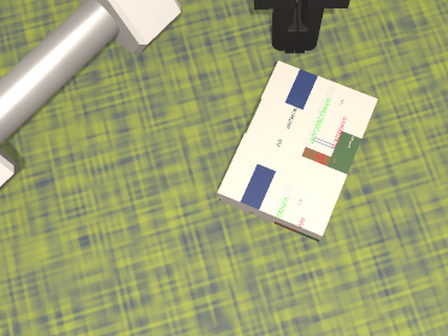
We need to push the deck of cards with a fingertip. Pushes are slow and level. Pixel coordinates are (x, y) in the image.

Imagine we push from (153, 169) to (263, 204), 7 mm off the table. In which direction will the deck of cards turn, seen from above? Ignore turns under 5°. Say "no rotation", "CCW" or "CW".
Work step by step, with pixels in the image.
In the image, it goes mostly right.
The center of mass is at (298, 150).
The push's line passes below the center of mass.
Pushing right, below the center of mass, turns it counterclockwise.
Answer: CCW
